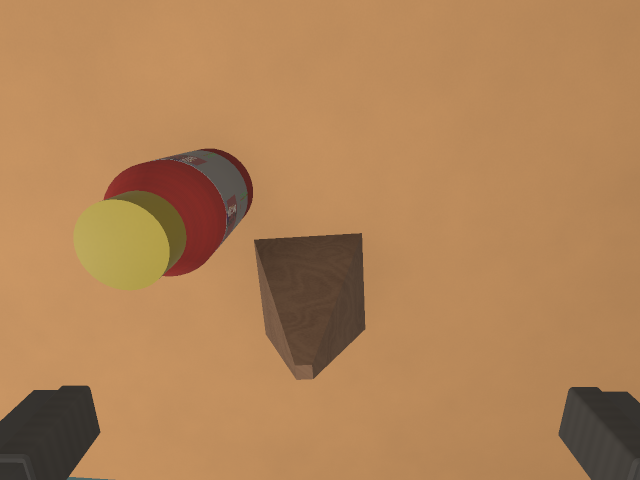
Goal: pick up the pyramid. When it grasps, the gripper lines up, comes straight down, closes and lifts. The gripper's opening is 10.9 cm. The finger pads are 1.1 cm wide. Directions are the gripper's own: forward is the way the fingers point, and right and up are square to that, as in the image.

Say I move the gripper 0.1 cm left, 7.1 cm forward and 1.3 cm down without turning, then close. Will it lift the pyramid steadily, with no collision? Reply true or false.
true

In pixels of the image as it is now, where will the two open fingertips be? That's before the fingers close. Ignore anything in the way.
(196, 311) and (452, 311)

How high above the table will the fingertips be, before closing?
5.3 cm

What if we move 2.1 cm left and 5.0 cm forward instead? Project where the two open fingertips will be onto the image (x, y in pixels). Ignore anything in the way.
(119, 306) and (419, 306)

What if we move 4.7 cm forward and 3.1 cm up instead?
(161, 229) and (493, 227)

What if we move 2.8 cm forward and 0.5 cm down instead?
(152, 356) and (506, 356)

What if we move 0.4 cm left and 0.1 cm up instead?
(79, 405) and (545, 406)

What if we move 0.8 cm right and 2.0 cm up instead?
(116, 336) and (616, 336)

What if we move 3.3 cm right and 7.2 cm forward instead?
(275, 283) and (540, 283)

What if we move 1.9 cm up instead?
(80, 340) and (578, 340)
